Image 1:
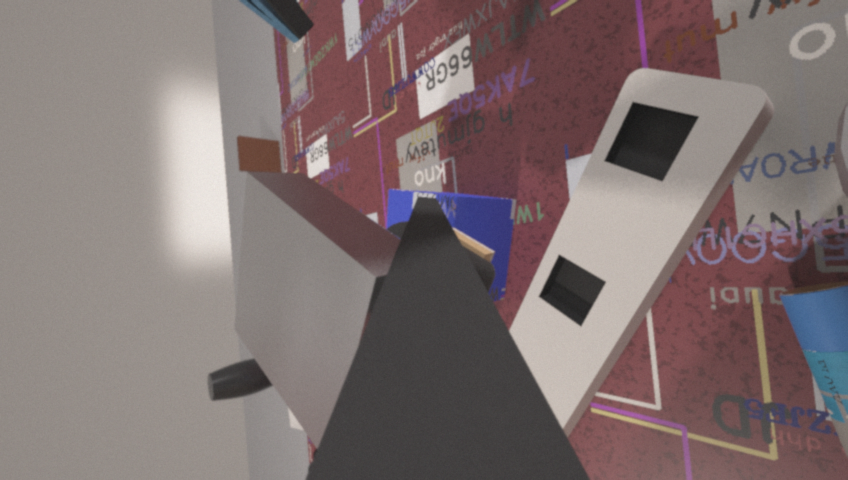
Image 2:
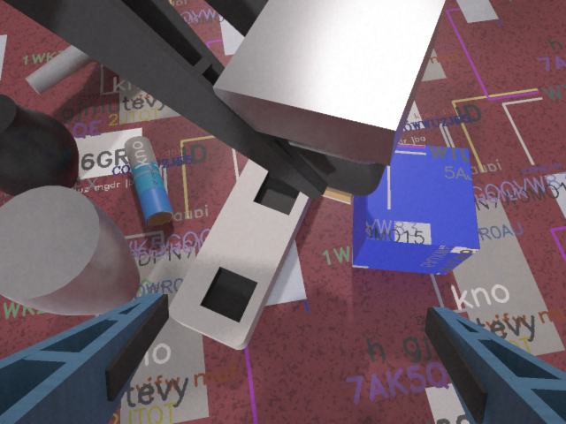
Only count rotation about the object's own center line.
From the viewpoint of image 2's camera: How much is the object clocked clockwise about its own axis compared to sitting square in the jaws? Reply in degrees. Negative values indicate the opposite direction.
1.8
